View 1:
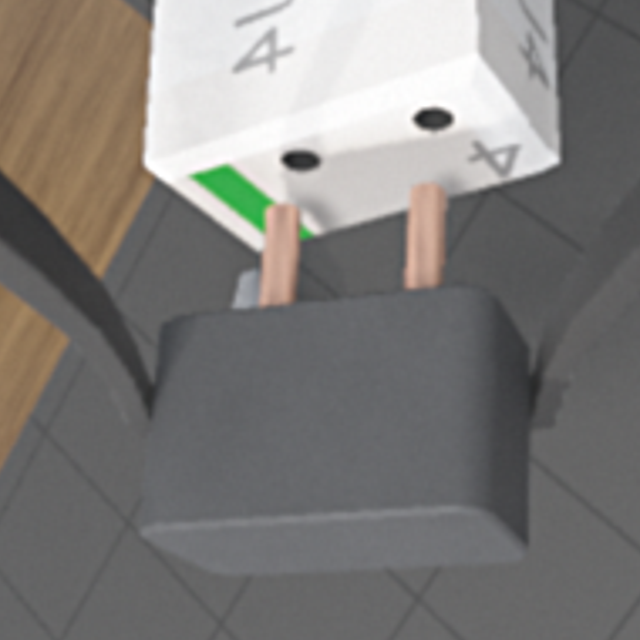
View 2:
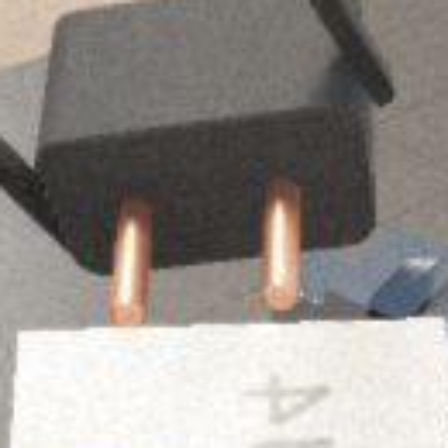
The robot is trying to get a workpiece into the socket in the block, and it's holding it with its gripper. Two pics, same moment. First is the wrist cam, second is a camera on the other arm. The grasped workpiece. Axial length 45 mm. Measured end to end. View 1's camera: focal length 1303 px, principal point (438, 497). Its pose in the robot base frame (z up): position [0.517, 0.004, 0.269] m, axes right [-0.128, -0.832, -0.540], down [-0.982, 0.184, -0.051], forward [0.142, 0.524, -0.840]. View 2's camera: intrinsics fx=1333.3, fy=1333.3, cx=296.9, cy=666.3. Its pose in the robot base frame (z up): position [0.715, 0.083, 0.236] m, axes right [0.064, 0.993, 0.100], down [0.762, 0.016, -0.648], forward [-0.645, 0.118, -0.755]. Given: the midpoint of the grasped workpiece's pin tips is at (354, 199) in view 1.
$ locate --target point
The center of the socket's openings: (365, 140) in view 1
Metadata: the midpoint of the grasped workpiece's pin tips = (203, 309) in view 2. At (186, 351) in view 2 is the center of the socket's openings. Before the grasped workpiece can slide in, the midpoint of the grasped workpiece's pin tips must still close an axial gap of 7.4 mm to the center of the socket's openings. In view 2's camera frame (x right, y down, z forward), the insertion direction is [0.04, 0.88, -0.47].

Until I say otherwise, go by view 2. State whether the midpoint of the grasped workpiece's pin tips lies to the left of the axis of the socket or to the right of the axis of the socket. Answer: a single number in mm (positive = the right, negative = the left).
2.0
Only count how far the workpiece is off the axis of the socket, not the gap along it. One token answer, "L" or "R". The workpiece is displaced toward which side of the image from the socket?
R
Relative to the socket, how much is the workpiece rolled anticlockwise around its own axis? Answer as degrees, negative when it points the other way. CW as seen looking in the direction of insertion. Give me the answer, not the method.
-10
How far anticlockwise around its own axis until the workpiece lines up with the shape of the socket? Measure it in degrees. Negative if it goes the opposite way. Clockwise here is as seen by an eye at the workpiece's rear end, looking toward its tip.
10
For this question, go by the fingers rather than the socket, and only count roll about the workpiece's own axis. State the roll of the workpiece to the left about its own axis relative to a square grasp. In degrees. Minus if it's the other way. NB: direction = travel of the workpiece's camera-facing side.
-21
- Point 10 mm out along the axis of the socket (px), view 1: (364, 210)
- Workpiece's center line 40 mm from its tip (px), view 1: (338, 508)
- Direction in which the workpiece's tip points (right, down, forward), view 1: [0.03, -0.96, 0.29]
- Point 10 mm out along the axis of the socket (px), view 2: (186, 288)
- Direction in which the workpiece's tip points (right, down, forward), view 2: [-0.01, 0.88, -0.48]
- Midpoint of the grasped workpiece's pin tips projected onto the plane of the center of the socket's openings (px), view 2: (203, 356)
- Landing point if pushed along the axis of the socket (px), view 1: (355, 147)
